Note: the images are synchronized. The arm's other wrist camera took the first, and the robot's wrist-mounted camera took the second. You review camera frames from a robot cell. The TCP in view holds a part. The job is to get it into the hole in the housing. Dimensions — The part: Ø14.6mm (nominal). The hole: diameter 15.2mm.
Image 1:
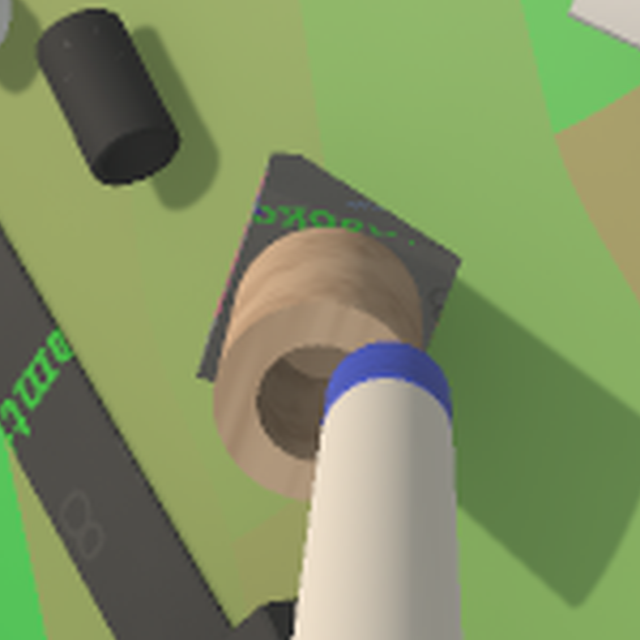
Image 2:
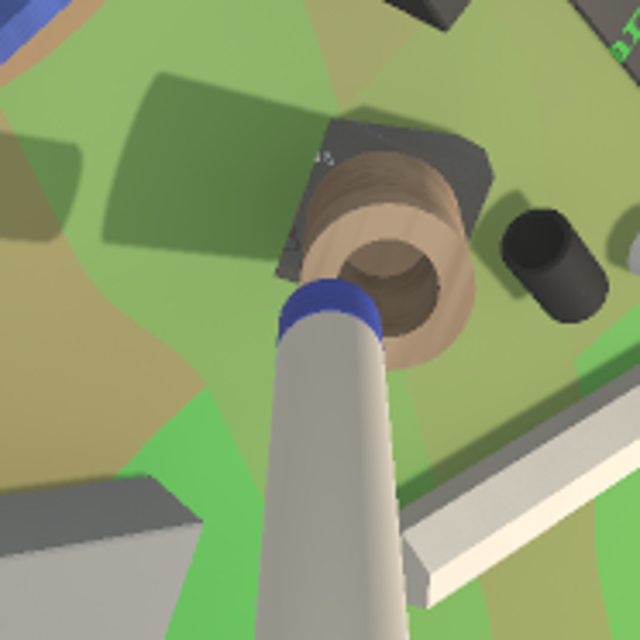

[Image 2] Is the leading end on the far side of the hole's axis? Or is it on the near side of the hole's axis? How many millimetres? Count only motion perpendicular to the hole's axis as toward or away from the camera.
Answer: Far side, 3.0 mm
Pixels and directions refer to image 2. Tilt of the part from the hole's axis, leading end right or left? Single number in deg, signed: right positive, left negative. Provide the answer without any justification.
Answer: -1
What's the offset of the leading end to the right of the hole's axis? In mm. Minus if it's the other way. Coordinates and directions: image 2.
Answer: -8.5
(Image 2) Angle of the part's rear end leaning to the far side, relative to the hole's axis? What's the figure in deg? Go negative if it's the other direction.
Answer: 1
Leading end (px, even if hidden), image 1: [388, 398]
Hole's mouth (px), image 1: [319, 404]
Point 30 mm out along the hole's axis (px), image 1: [308, 507]
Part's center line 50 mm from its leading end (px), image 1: [380, 580]
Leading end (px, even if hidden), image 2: [329, 323]
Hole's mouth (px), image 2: [387, 289]
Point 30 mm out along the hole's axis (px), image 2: [393, 363]
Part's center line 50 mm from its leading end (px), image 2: [330, 484]
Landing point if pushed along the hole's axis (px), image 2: [330, 309]
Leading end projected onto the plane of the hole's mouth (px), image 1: [389, 379]
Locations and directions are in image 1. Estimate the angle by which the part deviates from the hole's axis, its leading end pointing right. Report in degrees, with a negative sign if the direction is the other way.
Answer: 1
